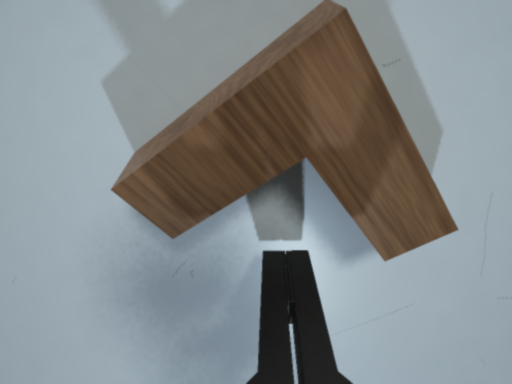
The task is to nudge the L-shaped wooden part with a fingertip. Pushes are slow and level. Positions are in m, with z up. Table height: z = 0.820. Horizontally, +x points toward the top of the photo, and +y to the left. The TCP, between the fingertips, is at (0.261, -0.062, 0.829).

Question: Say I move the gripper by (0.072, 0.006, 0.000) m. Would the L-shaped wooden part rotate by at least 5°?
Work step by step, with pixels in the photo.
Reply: The push goes from (284, 262) to (275, 57).
In the photo, it goes mostly up.
The center of mass is at (299, 151).
The push's line passes left of the center of mass.
Pushing up, left of the center of mass, turns it clockwise.
Answer: Yes
